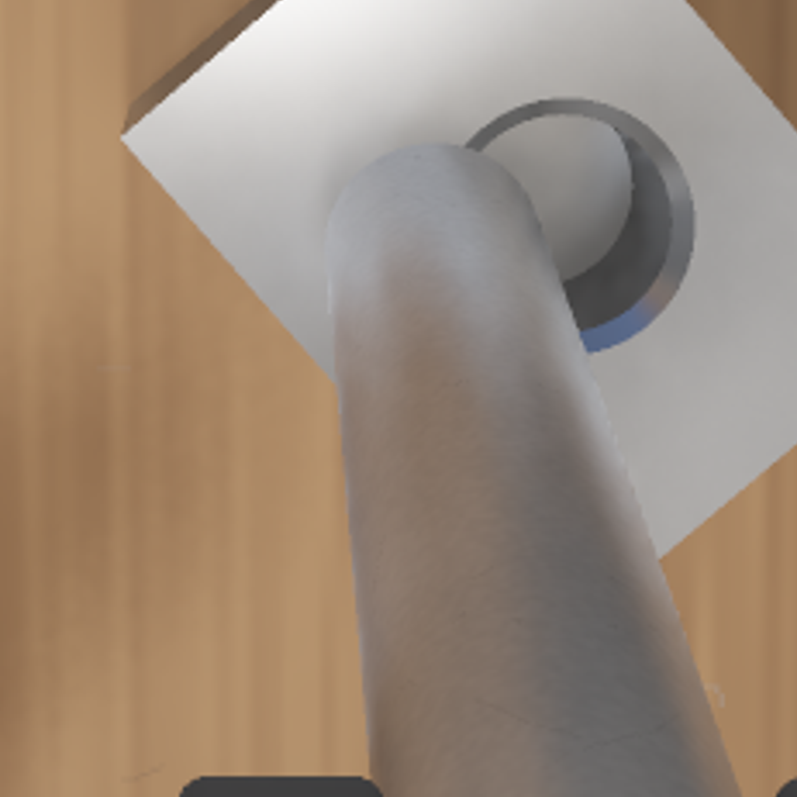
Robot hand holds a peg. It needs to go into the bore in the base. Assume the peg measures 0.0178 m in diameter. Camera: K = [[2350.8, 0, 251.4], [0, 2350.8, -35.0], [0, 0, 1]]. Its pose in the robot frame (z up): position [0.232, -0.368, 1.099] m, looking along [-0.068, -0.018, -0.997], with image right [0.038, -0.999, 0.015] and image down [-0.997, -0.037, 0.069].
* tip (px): [433, 246]
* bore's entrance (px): [565, 227]
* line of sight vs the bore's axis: 13°
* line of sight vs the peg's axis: 21°
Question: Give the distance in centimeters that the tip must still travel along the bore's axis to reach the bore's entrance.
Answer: Unclear from nearly end-on: about 0.00 to 1.00 cm. A side view would help.
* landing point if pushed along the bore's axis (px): [425, 230]
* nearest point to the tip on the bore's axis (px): [577, 243]
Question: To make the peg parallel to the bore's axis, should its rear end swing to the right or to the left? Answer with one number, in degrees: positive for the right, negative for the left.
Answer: 1
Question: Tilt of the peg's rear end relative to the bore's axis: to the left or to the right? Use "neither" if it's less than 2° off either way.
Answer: neither
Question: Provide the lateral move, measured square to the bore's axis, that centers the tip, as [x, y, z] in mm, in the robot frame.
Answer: [0.7, -11.9, 0.0]
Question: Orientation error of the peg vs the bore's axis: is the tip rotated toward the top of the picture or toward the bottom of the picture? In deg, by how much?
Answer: up, 9°
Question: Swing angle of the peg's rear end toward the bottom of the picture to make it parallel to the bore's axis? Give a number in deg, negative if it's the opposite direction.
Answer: -9
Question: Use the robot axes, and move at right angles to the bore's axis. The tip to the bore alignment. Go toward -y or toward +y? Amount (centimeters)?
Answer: -y, 1.19 cm
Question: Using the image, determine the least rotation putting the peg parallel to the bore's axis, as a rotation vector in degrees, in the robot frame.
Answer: [0, 9, 0]
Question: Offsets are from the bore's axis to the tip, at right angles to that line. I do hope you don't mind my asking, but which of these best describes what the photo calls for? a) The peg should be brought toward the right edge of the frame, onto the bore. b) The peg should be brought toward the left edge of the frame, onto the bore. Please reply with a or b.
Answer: a
